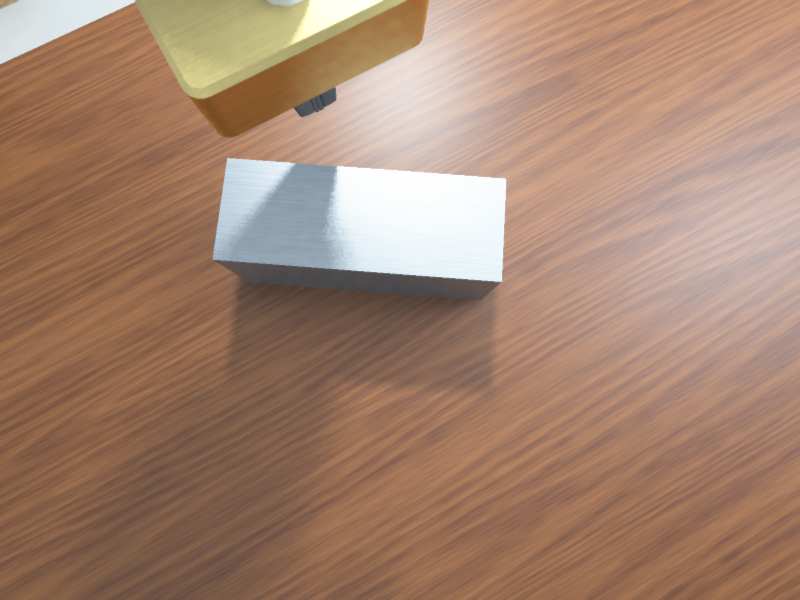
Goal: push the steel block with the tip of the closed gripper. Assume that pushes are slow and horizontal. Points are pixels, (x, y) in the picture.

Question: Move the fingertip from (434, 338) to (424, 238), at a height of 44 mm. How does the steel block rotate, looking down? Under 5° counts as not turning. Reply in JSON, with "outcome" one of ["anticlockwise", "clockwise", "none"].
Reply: {"outcome": "anticlockwise"}
